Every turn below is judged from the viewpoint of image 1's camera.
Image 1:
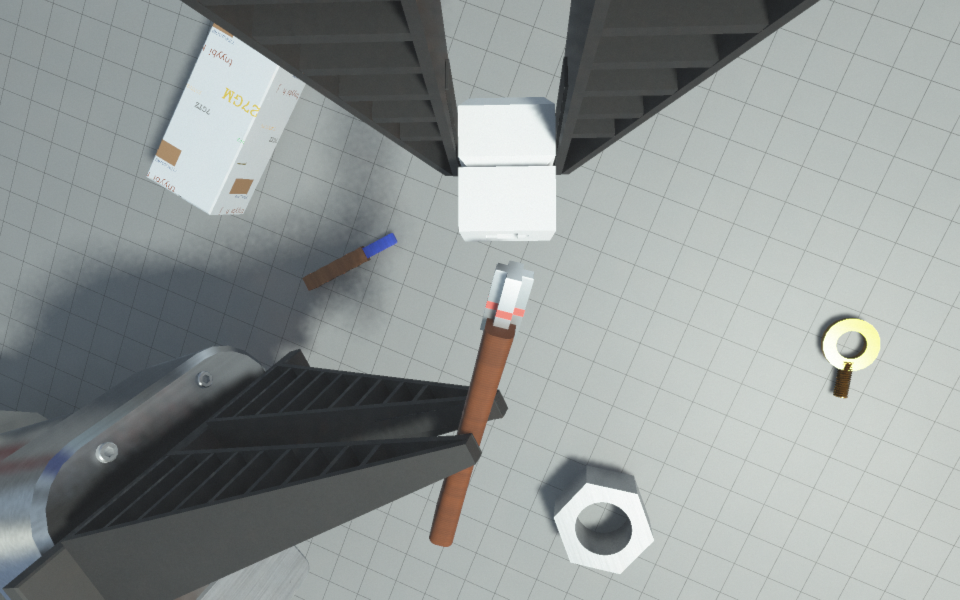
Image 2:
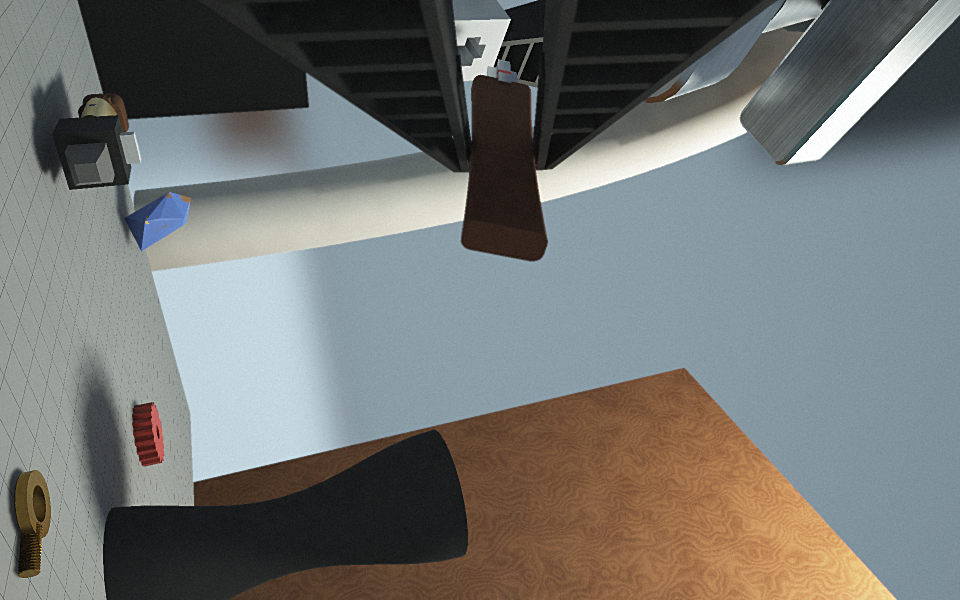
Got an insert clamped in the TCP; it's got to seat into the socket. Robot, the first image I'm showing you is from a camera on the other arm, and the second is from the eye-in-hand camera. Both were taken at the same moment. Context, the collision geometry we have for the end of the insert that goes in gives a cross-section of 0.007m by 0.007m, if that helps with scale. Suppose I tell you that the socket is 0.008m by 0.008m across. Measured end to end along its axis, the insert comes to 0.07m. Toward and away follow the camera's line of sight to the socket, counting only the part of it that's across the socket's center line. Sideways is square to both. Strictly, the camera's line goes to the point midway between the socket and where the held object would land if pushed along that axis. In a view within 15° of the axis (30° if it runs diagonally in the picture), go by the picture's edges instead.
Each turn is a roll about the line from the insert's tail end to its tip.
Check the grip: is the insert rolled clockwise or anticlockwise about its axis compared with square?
Anticlockwise

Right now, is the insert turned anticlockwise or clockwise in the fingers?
Anticlockwise
